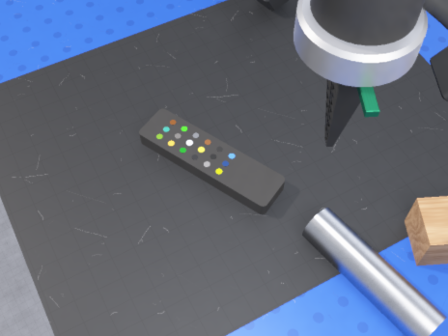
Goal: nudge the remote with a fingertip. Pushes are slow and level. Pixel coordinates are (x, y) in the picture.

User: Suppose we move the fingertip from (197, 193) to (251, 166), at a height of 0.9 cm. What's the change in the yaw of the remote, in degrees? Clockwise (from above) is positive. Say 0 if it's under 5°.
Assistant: -28
